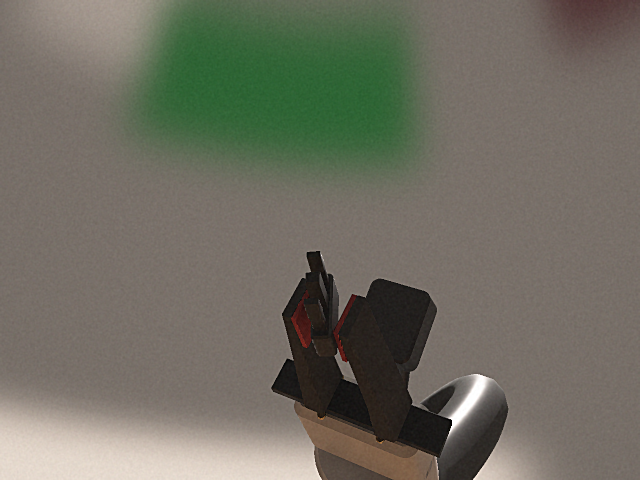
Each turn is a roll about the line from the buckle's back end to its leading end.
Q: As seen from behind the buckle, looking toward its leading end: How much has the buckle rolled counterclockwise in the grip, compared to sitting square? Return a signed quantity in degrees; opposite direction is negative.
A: -24
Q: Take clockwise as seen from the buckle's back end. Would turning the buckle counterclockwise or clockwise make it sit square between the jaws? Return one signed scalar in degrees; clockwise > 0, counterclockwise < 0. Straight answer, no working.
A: -24
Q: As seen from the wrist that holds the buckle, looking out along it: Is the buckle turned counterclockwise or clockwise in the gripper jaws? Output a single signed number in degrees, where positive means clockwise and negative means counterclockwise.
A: 24
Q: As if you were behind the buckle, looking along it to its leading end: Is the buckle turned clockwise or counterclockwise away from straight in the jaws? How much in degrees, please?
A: Clockwise, 24 degrees
